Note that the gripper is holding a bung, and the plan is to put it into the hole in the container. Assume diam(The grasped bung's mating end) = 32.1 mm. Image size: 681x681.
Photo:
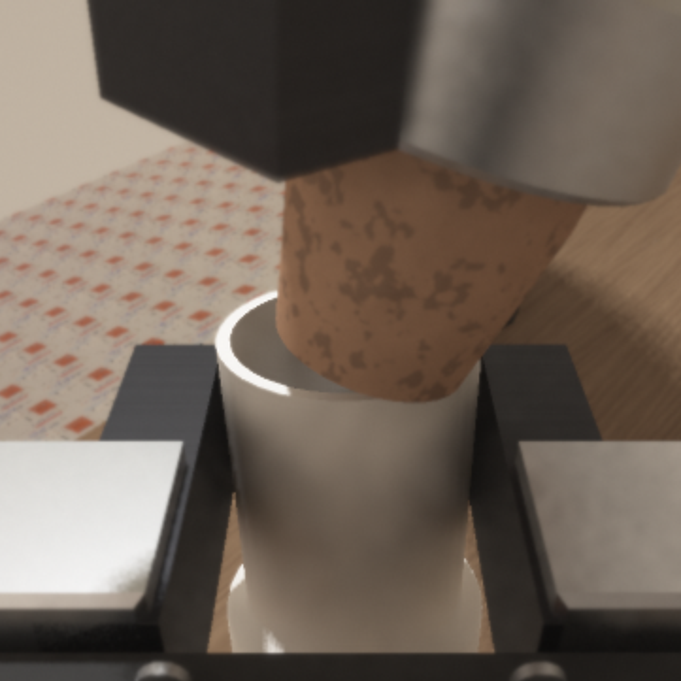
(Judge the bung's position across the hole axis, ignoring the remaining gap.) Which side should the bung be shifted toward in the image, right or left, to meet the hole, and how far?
Left, 3 mm
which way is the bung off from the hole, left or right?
right
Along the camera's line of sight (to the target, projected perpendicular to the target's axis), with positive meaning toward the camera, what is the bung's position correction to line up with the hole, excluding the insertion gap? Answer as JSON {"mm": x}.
{"mm": -12}
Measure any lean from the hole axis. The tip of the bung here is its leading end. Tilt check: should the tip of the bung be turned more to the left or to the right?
right
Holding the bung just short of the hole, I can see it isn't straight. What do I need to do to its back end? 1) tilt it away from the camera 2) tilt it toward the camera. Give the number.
1
